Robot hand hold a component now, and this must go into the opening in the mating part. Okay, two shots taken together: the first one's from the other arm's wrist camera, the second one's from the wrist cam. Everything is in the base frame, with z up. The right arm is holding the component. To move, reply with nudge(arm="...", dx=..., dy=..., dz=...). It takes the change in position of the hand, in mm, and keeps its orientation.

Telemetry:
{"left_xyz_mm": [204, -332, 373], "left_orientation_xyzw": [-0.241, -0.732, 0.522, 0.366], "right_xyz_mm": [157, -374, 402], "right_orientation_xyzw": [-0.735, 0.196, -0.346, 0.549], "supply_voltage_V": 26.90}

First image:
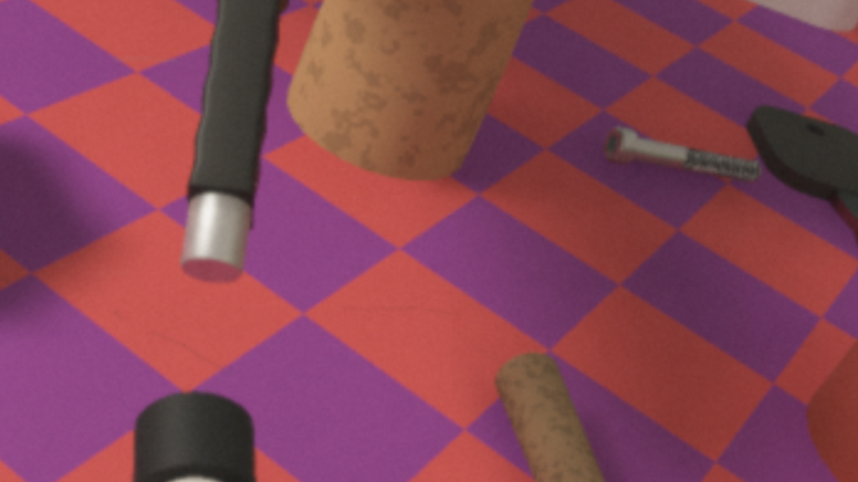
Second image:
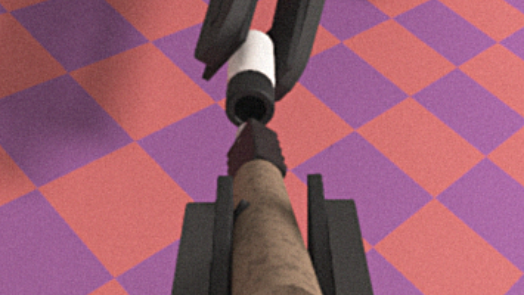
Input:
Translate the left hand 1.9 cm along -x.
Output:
nudge(arm="left", dx=-19, dy=0, dz=0)
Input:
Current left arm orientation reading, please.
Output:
[-0.241, -0.732, 0.522, 0.366]
